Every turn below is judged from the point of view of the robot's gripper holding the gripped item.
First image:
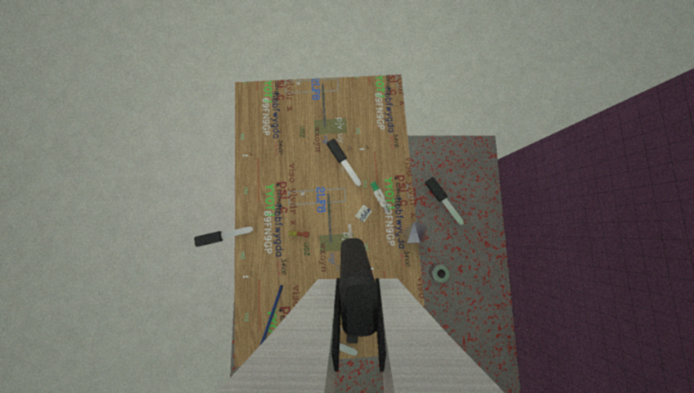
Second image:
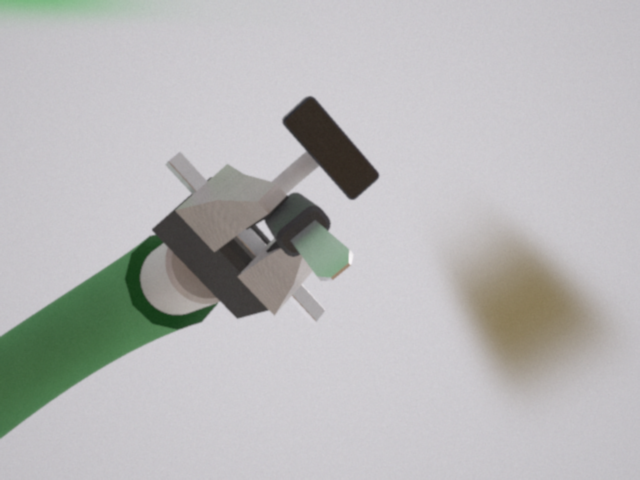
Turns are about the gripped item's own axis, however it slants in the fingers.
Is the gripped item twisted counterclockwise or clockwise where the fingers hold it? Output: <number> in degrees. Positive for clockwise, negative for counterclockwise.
-2
